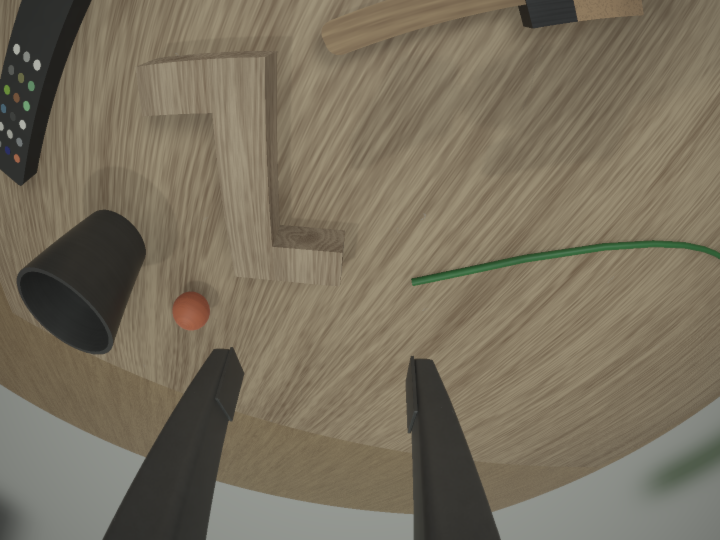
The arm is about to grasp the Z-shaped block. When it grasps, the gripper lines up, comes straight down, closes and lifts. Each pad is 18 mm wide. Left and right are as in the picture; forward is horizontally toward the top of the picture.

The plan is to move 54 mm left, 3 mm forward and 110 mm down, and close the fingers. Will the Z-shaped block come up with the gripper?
Yes.

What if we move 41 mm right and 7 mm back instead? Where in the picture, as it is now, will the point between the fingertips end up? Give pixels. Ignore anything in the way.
(428, 378)

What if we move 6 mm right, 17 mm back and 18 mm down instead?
(342, 353)

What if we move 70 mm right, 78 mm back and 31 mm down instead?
(454, 394)

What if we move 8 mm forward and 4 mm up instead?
(318, 362)
